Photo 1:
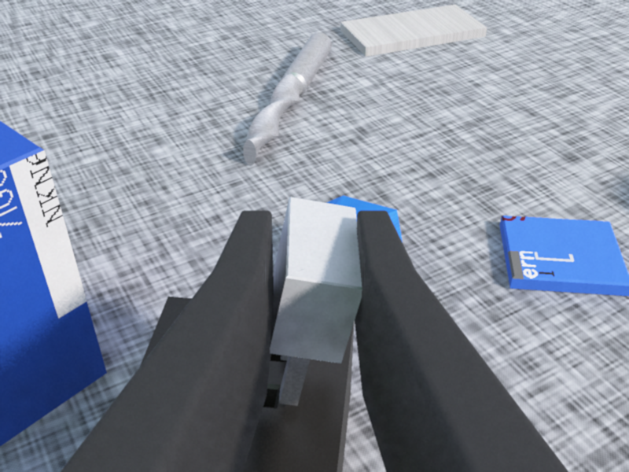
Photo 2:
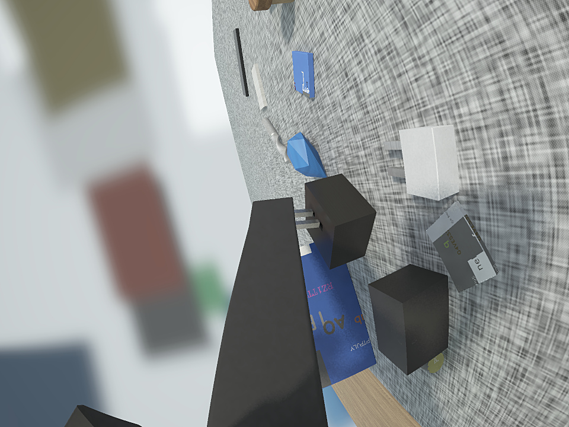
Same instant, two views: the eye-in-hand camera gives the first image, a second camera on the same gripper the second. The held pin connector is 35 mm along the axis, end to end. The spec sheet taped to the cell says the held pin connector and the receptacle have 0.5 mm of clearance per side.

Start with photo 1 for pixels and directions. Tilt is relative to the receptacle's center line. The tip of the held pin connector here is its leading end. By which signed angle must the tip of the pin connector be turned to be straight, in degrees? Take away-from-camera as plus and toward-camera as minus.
+4°
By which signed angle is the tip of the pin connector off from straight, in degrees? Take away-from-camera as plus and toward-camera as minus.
-4°
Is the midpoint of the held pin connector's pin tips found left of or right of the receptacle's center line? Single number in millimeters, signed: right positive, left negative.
3.9
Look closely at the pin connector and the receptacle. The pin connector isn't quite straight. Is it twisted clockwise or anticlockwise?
anticlockwise
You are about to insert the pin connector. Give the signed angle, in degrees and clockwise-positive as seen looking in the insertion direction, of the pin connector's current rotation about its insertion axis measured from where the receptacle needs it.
-7°
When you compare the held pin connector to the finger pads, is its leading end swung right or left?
Left
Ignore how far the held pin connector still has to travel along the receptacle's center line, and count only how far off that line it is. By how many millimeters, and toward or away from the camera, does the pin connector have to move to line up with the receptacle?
3.0 mm away from the camera.
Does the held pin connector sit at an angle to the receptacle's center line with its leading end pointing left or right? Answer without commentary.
Left
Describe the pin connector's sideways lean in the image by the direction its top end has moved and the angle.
Right, 12°
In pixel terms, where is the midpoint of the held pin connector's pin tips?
(289, 375)
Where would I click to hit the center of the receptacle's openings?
(269, 372)
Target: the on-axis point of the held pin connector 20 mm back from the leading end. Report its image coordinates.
(308, 301)
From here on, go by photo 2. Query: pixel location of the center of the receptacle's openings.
(316, 219)
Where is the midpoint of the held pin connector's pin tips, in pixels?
(315, 217)
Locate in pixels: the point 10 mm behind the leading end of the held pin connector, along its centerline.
(300, 218)
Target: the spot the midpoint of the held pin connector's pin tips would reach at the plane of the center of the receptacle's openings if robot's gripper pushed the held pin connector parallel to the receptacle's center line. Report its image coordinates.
(318, 216)
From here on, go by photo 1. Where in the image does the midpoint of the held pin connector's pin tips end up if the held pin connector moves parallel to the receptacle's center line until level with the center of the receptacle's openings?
(289, 382)
